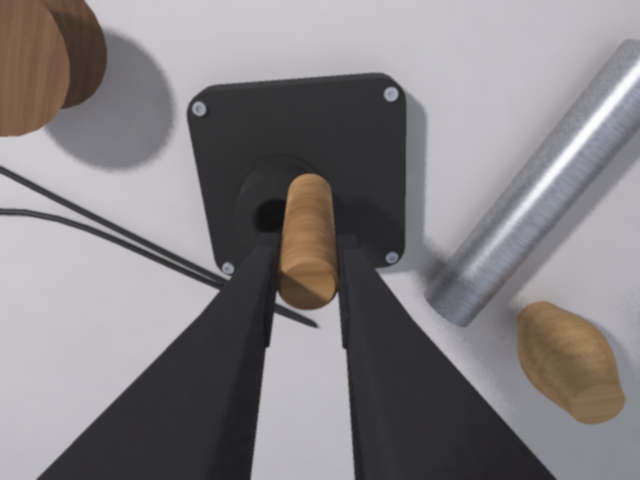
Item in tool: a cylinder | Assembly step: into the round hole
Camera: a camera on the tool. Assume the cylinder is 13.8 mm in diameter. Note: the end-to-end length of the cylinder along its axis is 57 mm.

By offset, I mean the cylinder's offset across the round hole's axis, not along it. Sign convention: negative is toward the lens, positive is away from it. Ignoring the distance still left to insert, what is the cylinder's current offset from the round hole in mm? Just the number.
-12.8
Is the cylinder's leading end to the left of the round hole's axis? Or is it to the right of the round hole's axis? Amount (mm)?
9.5 mm right
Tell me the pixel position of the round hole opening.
(278, 221)
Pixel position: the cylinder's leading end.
(309, 193)
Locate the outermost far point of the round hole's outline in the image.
(276, 242)
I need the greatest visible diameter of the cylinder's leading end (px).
36
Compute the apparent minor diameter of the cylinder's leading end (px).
34
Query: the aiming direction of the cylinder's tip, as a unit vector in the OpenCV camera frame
[-0.01, -0.44, 0.90]
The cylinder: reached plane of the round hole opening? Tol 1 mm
No
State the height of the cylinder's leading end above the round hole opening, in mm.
3.4
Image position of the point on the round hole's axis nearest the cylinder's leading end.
(277, 226)
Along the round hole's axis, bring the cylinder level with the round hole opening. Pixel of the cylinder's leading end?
(310, 189)
